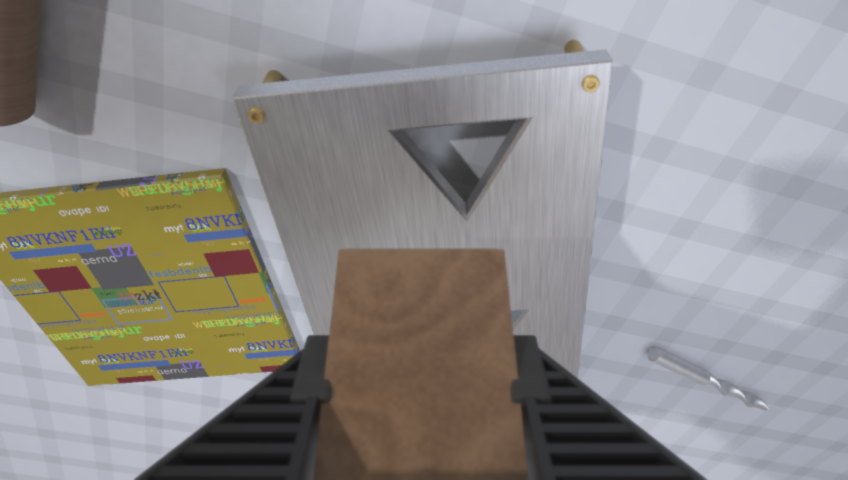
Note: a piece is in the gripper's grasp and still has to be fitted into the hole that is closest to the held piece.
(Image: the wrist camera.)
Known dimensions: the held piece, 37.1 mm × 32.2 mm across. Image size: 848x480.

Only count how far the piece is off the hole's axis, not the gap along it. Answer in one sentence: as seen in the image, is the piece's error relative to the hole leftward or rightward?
Its error is leftward.

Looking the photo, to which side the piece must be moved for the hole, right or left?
Right

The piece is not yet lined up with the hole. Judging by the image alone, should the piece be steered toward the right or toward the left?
Toward the right

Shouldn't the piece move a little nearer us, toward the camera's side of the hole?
Yes

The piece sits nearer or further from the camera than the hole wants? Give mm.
Further, 3.7 mm.

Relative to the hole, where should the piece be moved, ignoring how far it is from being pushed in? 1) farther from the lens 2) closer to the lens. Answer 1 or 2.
2

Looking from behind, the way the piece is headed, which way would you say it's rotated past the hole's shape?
Clockwise.

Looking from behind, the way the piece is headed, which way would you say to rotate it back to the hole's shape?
Counterclockwise.

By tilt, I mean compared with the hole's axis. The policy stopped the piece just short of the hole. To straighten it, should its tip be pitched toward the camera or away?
Its tip should be pitched away from the camera.

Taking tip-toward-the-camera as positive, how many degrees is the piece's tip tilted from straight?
13 degrees

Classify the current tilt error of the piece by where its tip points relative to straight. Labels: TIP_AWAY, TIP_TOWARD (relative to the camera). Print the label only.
TIP_TOWARD
